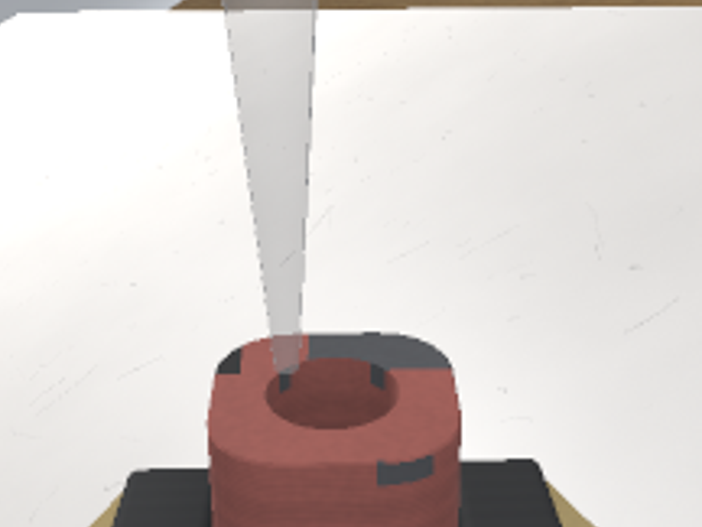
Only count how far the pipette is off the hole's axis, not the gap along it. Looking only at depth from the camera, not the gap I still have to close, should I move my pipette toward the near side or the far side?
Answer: Toward the far side.

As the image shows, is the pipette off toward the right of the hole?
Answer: No
